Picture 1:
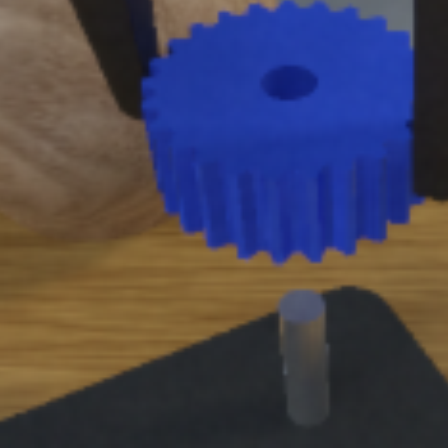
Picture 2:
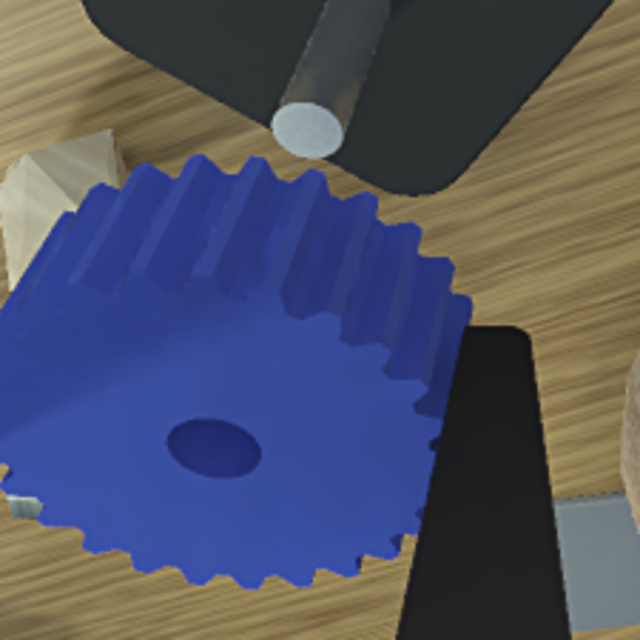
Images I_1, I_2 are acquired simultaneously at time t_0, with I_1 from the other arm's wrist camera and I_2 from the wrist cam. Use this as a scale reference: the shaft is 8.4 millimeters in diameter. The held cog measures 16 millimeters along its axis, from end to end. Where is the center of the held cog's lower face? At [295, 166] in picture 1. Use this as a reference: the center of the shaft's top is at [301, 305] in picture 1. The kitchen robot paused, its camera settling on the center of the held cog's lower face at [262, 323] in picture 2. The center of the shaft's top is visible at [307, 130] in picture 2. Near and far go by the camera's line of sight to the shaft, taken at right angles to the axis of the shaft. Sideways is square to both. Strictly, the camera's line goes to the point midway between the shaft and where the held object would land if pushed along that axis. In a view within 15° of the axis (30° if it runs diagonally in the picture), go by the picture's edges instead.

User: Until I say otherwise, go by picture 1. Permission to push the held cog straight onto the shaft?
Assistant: No. Shift the held cog 0.6 mm to the left and 4.5 mm toward the viewer. Then slide it straight on.
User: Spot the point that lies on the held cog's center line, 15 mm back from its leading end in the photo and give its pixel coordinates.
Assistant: [289, 87]
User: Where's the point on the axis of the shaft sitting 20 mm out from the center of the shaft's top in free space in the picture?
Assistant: [295, 220]
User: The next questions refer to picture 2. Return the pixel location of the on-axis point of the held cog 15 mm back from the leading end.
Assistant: [217, 442]
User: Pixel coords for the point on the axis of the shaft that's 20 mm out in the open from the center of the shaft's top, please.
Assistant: [260, 244]
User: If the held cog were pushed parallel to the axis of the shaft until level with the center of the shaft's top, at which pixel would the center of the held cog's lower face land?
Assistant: [326, 158]
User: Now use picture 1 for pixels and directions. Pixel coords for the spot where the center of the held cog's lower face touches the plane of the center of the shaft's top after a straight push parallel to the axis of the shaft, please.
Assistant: [303, 287]
